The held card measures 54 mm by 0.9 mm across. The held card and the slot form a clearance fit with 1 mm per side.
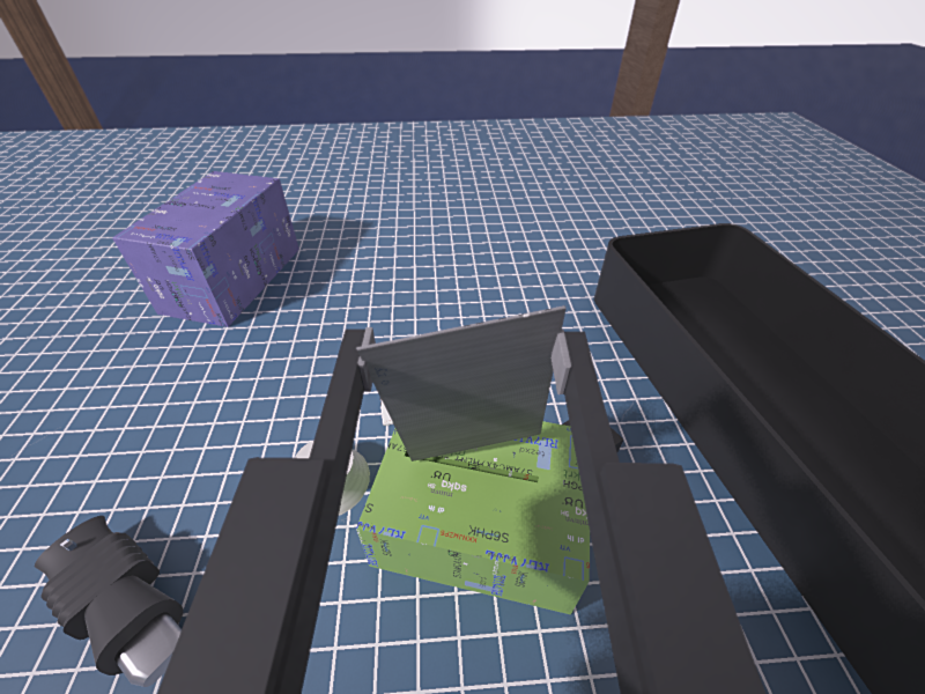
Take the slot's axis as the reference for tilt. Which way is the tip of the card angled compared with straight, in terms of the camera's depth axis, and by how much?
Away from the camera, 13°
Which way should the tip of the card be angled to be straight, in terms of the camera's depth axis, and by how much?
Toward the camera, 13°
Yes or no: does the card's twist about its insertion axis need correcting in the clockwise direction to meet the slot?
Yes
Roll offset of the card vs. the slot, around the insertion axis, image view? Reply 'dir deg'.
ccw 23
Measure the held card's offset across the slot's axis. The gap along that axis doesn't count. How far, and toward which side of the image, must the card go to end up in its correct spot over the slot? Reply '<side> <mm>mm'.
left 2.1mm
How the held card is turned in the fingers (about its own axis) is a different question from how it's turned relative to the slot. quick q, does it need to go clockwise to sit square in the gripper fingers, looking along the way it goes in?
yes
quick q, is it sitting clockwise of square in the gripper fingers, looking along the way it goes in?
no
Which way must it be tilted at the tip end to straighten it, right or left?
left
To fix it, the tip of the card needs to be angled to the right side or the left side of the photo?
It needs to be angled to the left side.
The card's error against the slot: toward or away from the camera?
Away
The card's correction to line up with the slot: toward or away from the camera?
Toward
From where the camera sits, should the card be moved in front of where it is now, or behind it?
in front
